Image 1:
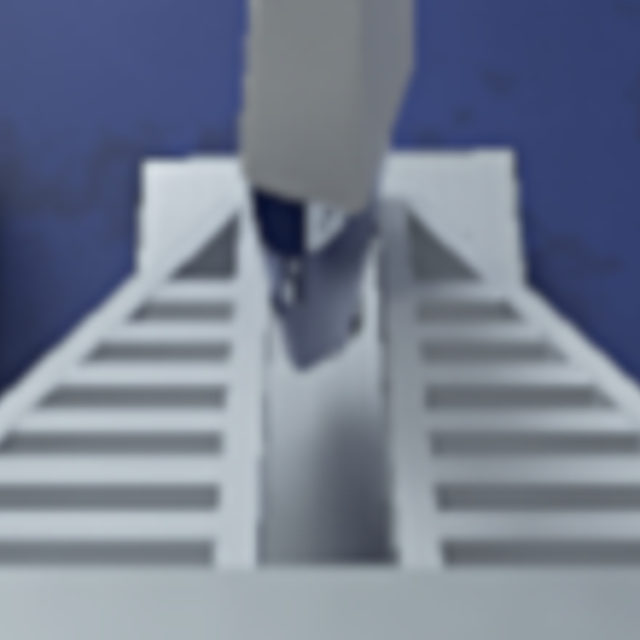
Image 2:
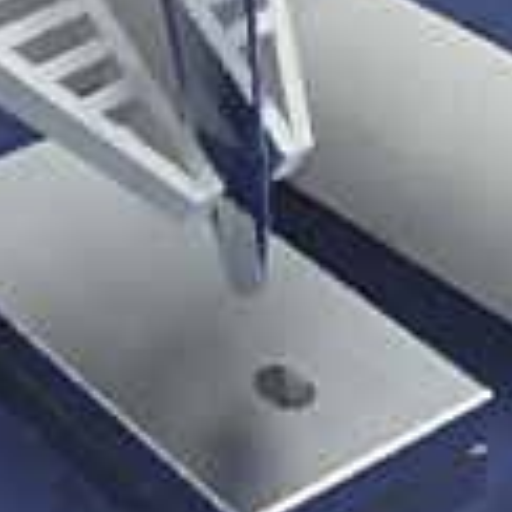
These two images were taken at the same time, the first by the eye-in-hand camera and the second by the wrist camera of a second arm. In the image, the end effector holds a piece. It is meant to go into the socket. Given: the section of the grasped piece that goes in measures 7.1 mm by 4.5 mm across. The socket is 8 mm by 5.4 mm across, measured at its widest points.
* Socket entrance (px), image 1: (332, 304)
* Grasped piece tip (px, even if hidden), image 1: (325, 324)
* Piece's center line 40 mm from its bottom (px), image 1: (328, 93)
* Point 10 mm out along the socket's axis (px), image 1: (324, 251)
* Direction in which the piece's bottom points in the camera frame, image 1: [0.00, 0.55, 0.84]
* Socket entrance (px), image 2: (283, 387)
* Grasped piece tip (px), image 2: (245, 281)
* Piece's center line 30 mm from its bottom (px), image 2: (209, 20)
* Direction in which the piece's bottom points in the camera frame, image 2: [0.11, 0.70, 0.70]
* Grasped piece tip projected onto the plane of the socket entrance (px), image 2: (246, 358)
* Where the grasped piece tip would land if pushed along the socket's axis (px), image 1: (332, 375)
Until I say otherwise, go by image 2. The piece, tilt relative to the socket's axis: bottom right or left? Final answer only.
Right
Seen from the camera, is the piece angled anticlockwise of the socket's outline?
No
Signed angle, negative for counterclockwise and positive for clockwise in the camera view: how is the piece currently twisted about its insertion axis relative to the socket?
18°
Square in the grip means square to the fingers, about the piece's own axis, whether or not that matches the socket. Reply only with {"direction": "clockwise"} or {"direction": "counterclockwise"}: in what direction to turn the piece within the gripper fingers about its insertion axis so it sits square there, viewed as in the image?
{"direction": "counterclockwise"}
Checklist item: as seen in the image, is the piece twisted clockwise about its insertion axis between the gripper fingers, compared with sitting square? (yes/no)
Yes
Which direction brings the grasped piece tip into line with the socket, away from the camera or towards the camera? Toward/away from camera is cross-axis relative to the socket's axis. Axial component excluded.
Towards
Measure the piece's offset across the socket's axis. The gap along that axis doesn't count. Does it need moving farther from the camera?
No.
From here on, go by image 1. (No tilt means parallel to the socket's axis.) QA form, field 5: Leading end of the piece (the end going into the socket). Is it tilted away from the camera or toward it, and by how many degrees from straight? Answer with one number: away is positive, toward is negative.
5°
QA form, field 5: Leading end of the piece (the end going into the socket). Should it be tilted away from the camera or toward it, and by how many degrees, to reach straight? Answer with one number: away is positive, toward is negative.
-5°
